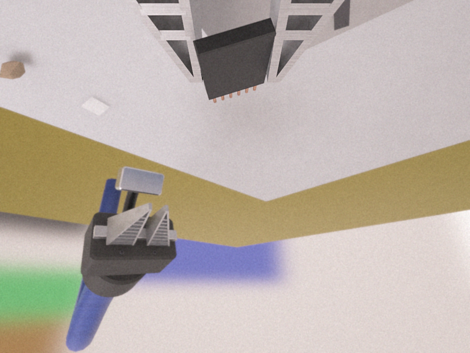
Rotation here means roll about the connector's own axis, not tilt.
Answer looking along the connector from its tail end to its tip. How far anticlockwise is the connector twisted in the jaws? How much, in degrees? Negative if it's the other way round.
+18
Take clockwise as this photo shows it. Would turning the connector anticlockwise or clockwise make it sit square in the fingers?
Clockwise
